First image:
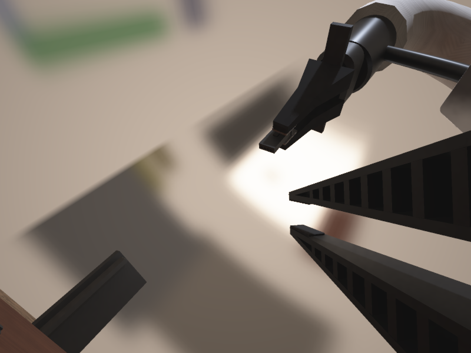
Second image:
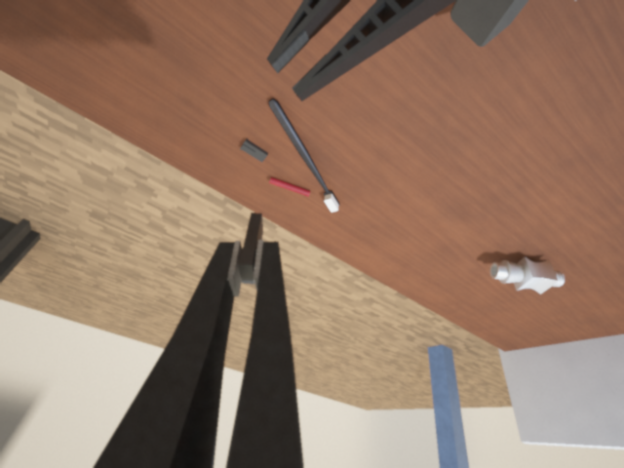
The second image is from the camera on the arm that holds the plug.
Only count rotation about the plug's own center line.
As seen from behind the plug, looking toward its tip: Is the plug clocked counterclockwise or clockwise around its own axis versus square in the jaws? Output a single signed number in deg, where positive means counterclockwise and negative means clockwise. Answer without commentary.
-5

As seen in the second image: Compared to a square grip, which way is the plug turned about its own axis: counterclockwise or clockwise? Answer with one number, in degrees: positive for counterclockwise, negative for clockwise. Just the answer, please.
-5

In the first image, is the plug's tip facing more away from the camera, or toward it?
Toward

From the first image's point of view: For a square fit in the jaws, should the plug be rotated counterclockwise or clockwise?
Clockwise
